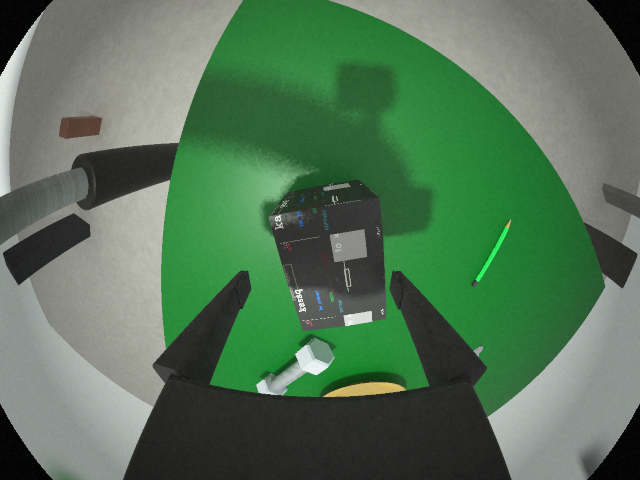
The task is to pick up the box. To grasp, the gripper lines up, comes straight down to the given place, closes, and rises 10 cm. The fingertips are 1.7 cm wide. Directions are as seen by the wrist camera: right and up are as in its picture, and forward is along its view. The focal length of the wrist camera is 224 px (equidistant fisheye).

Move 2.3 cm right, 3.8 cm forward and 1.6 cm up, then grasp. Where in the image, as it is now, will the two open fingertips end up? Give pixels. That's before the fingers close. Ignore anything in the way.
(285, 256) and (401, 255)

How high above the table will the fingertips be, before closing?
4.4 cm

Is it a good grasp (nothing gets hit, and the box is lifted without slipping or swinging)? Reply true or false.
true

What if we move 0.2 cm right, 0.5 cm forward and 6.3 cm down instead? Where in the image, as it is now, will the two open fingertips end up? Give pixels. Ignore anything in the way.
(259, 349) and (386, 349)

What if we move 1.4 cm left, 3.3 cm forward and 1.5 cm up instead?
(245, 256) and (364, 257)
